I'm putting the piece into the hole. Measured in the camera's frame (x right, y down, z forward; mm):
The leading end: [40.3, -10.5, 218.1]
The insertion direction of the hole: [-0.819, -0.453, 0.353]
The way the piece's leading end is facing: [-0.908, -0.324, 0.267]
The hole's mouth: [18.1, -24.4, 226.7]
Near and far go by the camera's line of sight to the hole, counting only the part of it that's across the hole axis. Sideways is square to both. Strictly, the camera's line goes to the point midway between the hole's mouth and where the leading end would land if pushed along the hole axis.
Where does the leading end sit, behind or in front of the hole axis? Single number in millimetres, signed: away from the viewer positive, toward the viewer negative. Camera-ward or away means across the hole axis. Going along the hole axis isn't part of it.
1
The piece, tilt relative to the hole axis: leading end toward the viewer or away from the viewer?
toward
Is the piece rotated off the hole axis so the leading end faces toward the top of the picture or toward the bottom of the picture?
down
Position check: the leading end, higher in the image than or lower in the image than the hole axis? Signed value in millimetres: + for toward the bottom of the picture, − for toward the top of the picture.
2
